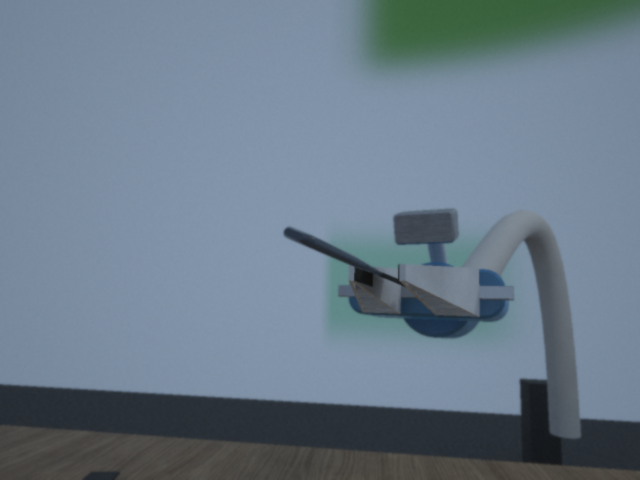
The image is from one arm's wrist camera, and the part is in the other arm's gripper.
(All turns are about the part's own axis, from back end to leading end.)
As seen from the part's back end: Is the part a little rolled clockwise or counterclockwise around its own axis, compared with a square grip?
counterclockwise
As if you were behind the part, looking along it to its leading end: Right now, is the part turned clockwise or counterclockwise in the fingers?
counterclockwise
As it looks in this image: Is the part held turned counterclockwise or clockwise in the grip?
clockwise
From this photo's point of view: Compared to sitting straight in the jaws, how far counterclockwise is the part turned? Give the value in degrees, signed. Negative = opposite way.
-22
